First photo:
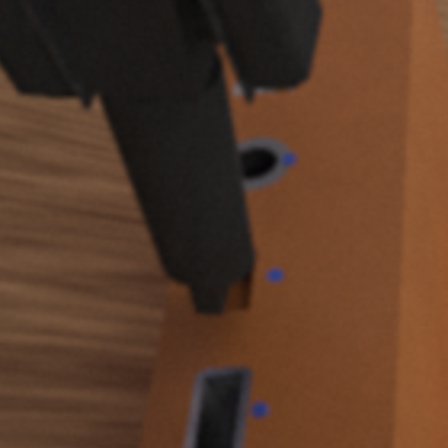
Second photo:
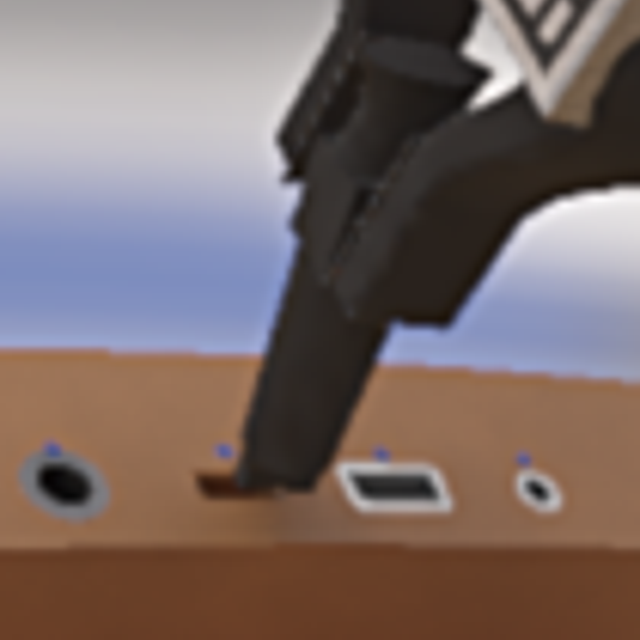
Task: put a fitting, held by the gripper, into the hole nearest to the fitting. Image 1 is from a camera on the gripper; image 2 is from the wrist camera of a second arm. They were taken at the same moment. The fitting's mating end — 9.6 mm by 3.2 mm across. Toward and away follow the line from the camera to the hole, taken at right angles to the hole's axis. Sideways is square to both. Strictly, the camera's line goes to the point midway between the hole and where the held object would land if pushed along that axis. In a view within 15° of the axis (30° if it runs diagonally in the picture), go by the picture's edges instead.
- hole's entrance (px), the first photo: [237, 279]
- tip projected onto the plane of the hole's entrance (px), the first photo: [223, 300]
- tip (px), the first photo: [217, 289]
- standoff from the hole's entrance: 2.0 mm
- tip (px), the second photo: [273, 483]
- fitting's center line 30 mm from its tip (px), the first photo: [160, 79]
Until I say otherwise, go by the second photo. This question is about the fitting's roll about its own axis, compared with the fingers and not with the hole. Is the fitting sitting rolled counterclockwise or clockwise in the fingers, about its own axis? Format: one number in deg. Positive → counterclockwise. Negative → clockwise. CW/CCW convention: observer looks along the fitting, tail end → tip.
0
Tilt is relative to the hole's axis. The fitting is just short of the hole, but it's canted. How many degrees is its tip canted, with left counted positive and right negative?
-10°
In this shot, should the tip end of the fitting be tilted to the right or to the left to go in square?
It should be tilted to the left.
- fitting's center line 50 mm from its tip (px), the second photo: [411, 114]
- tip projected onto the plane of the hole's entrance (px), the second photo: [267, 494]
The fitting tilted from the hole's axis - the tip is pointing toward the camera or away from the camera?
toward
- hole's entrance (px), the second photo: [237, 484]
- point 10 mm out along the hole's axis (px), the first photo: [206, 223]
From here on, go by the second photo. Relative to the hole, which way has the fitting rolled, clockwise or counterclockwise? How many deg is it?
clockwise, 4 deg
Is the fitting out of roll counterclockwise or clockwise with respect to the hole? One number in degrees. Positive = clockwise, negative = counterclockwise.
4
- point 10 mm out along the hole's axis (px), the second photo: [271, 428]
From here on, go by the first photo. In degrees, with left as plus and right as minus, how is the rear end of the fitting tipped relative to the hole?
-11°
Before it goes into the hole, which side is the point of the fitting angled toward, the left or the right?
It's angled toward the left.
